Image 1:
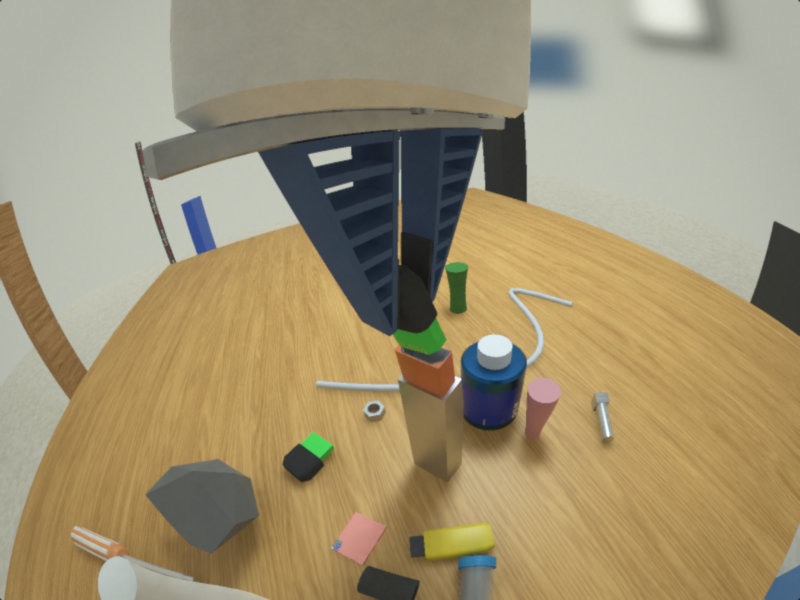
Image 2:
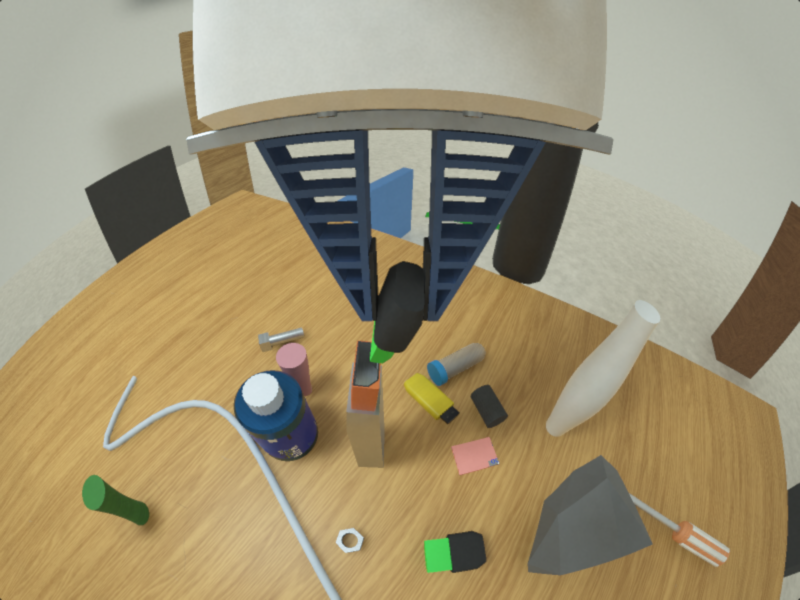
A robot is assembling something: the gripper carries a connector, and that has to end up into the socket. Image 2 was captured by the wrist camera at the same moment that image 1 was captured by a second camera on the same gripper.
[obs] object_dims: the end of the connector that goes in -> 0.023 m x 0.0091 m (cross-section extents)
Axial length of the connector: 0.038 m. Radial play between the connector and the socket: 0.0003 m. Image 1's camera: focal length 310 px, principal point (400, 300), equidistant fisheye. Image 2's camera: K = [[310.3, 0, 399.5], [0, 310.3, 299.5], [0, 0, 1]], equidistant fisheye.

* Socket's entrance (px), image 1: (422, 350)
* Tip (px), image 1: (419, 342)
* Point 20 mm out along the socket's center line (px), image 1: (415, 318)
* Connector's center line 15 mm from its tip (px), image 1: (405, 318)
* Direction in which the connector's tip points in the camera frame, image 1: [0.41, 0.73, 0.55]
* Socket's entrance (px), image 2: (367, 363)
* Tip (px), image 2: (382, 339)
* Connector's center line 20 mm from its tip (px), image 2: (395, 314)
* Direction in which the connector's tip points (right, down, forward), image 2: [-0.29, 0.58, 0.76]
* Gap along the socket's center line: 12.1 mm
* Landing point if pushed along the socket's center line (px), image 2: (379, 356)
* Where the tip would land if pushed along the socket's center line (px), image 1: (424, 361)

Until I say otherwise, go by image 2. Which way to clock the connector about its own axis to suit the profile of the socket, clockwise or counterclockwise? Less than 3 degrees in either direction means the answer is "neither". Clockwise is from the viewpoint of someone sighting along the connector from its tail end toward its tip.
neither

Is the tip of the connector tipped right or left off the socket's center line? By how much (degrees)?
9 degrees left

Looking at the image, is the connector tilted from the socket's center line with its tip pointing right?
No

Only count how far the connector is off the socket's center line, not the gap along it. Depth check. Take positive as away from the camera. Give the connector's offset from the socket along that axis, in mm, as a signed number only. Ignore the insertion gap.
+4.8

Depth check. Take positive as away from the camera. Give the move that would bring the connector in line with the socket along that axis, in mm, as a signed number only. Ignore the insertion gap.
-4.8

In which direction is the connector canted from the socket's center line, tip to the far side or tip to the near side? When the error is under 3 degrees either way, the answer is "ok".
Far side

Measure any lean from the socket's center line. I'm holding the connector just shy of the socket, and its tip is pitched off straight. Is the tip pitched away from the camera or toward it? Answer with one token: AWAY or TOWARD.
AWAY
